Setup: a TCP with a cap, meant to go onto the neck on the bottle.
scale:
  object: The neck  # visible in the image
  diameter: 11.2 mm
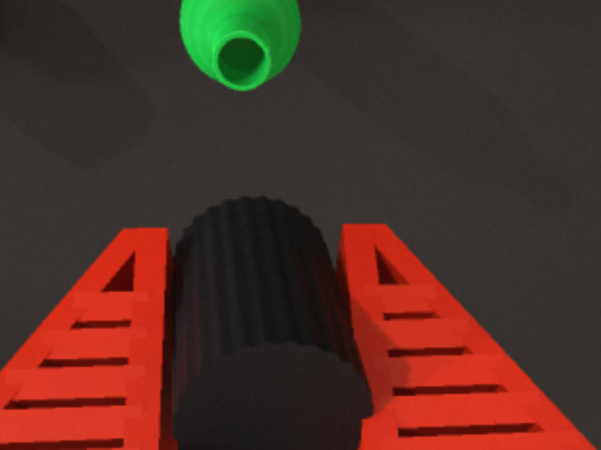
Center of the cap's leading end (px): [251, 266]
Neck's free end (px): [242, 61]
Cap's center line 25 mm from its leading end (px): [272, 406]
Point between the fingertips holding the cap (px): [256, 258]
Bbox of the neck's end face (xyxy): [212, 31, 271, 91]
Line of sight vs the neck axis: 17.7°
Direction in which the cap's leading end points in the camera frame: [-0.14, -0.59, 0.80]
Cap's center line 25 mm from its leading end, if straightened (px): [257, 407]
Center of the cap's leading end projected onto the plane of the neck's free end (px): [243, 61]
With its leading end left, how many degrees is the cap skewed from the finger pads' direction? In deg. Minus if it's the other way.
3.6
